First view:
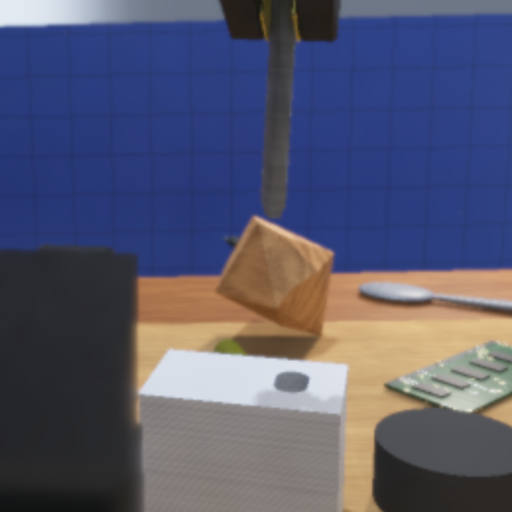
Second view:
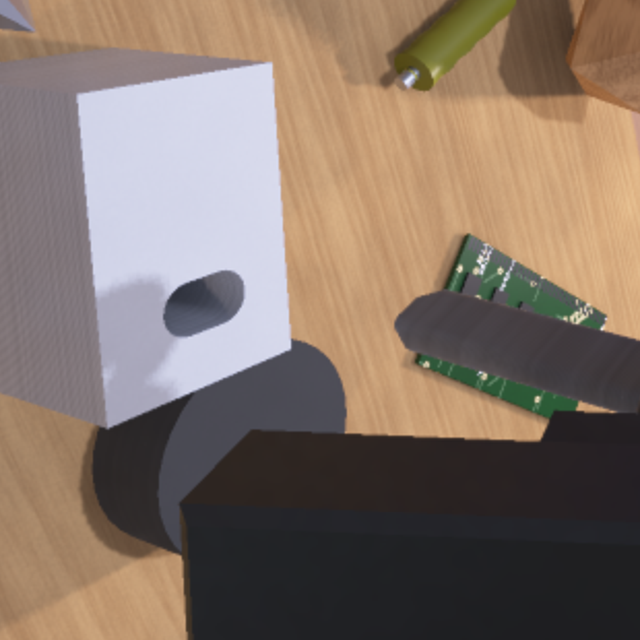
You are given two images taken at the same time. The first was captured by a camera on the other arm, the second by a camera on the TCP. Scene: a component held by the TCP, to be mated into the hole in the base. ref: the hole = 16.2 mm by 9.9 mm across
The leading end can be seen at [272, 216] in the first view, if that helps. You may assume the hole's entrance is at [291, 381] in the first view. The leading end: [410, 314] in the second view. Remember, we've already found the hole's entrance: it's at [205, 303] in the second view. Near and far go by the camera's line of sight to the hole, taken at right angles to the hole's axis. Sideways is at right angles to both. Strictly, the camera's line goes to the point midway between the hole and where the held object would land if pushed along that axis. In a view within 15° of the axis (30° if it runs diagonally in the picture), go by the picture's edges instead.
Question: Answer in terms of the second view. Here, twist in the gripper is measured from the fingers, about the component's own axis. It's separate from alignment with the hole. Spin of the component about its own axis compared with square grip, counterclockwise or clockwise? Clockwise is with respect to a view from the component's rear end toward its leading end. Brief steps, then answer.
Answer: Across its leading end, its midline runs from [394, 328] to [424, 299]
Square in the fingers, that would run from [393, 321] to [426, 306]
So it's rolled about 22° counterclockwise
So: counterclockwise
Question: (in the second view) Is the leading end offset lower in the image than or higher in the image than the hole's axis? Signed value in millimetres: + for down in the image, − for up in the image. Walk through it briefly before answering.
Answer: Leading end at [410, 314], hole at [205, 303]
Gap along the axis ≈ 49.3 mm
Pushed straight in, it lands at [204, 269]
Its miss has a component of 33.4 px up in the image
Scale that way ≈ 5.92 px/mm
Offset = 33.4 / 5.92 = 5.6 mm
So: -5.6
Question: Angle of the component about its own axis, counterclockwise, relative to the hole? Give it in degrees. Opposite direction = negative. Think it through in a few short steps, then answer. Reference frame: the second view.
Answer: Across its leading end, its midline runs from [394, 328] to [424, 299]
Matched to the hole, that would run from [393, 321] to [426, 306]
So it's rolled about 22° counterclockwise
So: 22
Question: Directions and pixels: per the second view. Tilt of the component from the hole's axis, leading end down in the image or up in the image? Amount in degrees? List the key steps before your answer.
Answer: Leading end at [410, 314]
30 mm back along its center line: [560, 356]
If it were straight, that would be at [561, 347]
The difference has a component of 9.0 px down in the image
At about 7.1 px/mm, that's 9.0 / 7.1 = 1.3 mm
Its rear end leans asin(1.3 / 30) = 2° that way, so its leading end points up in the image
So: up, 2°
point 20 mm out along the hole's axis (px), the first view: [292, 316]
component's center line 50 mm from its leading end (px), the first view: [282, 36]
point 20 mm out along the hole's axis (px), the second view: [283, 321]
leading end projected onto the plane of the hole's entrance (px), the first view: [270, 379]
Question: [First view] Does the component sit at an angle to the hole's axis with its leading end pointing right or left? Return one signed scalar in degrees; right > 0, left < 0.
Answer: -2
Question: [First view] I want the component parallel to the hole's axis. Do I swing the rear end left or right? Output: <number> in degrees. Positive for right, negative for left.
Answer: -2
